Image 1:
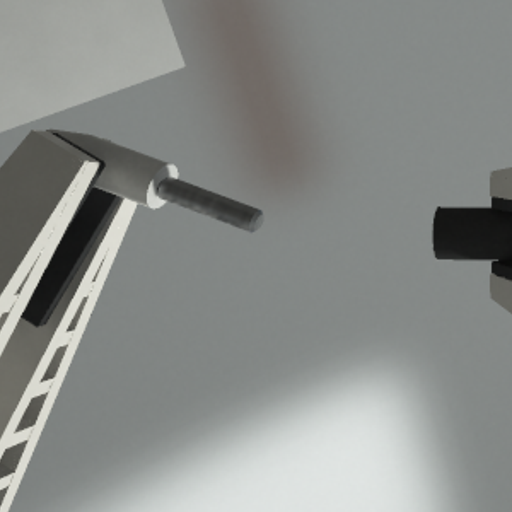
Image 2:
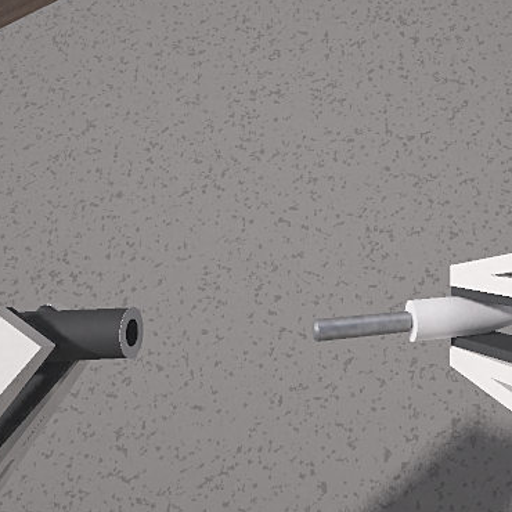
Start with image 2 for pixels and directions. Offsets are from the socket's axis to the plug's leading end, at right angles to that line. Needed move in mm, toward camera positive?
1.6 mm

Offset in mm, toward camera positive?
-1.6 mm

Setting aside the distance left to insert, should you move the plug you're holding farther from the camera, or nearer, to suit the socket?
Nearer

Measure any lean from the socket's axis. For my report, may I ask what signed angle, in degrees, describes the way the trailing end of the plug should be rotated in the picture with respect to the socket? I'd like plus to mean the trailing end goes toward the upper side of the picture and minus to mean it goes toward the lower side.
-3°

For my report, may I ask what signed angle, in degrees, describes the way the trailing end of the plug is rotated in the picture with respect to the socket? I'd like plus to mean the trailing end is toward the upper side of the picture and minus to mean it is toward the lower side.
+3°

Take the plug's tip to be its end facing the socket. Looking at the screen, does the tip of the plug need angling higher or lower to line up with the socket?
Higher

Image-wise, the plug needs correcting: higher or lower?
Higher

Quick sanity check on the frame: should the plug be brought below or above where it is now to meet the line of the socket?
Above

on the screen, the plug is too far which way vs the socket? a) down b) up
a

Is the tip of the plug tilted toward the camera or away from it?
toward
